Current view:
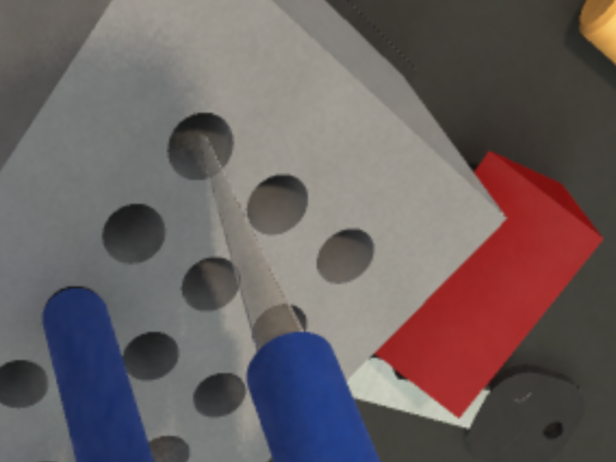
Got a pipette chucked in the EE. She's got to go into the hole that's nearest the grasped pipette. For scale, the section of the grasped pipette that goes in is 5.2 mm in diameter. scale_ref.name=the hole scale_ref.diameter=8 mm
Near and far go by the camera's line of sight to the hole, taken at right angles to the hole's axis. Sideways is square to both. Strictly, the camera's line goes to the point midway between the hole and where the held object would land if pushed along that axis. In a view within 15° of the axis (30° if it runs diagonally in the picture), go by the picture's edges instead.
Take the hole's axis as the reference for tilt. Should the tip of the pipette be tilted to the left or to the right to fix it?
The tip should be tilted to the left.
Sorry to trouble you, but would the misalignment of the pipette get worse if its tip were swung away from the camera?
No
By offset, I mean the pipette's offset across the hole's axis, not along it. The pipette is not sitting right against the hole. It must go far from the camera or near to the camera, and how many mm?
Far from the camera, by 2.1 mm.
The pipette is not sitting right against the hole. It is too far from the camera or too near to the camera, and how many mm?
Too near to the camera, by 2.1 mm.
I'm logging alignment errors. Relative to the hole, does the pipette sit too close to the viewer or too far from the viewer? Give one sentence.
It sits too close to the viewer.
